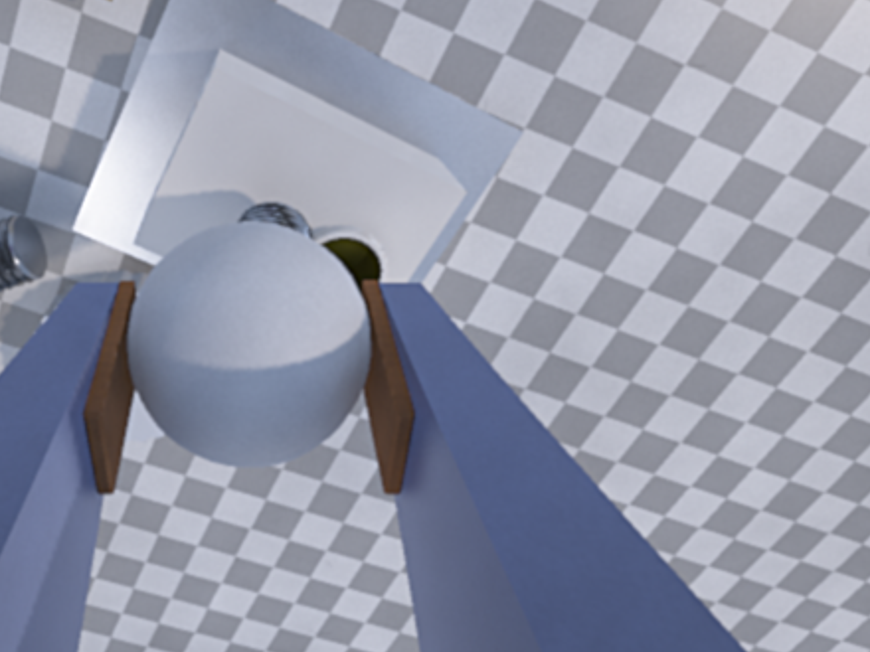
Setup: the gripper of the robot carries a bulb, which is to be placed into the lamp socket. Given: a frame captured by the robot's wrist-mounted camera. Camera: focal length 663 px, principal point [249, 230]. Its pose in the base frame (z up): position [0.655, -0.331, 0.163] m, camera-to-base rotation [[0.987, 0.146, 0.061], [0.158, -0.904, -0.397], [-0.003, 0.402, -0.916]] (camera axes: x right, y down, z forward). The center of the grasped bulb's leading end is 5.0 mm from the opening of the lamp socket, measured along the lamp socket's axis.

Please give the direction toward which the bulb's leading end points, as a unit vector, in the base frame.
[0.12, 0.04, -0.99]
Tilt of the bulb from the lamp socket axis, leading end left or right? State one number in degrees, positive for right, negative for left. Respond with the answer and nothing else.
+7
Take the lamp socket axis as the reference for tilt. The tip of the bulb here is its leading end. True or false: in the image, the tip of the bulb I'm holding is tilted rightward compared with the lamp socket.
True
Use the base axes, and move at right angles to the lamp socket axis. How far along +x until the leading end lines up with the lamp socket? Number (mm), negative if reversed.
+17.3
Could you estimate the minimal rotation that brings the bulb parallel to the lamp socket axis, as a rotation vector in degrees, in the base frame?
[-2, 7, 0]
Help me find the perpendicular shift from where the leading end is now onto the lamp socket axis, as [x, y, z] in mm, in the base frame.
[17.3, -8.6, 0.0]
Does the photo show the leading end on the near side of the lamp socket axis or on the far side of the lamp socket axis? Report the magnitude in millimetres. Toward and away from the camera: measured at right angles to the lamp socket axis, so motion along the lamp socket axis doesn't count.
near side, 14.1 mm
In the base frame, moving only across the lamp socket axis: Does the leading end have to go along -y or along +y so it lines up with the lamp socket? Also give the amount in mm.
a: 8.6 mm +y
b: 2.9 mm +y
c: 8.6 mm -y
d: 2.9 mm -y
c
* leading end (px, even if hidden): [273, 236]
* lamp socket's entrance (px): [342, 273]
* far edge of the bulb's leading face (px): [279, 268]
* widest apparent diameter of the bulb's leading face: 73 px
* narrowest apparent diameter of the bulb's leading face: 66 px
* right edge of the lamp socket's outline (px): [381, 266]
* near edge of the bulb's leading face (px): [266, 203]
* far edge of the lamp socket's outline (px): [347, 307]
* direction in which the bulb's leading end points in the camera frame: [0.13, -0.41, 0.90]
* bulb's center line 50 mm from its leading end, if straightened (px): [283, 382]
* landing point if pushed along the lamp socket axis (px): [272, 227]
